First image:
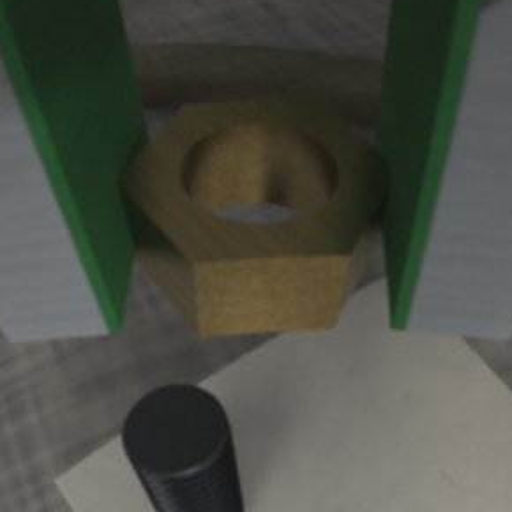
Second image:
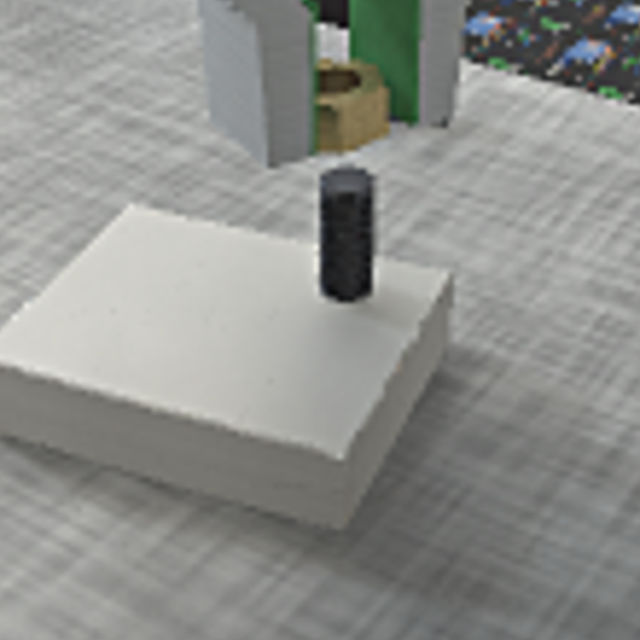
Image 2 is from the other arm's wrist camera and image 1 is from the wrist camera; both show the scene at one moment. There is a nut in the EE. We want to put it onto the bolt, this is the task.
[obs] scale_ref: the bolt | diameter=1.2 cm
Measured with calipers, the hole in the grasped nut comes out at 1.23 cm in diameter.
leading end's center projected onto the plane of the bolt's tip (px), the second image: (333, 210)
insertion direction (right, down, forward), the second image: [0.00, 0.91, 0.42]

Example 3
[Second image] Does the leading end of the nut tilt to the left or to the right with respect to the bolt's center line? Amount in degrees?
right, 5°

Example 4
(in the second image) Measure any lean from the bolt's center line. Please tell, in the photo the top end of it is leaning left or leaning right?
left
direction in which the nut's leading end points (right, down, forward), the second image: [0.09, 0.91, 0.41]
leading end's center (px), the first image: (256, 249)
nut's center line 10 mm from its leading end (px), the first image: (259, 171)
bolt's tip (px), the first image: (174, 427)
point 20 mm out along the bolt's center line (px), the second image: (349, 90)
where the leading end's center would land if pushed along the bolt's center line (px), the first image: (263, 354)
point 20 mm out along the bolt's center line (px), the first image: (136, 315)
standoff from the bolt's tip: 18 mm
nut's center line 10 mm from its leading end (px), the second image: (330, 82)
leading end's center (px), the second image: (334, 130)

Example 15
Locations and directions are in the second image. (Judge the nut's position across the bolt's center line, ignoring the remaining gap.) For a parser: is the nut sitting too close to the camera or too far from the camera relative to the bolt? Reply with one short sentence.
It is too close to the camera.

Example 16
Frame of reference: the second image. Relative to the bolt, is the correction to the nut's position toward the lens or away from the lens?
Away from the lens
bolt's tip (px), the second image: (347, 179)

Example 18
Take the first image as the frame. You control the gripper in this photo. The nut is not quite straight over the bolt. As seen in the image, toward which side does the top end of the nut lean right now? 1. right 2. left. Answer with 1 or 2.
1

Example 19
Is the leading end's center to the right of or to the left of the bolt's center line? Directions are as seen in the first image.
right
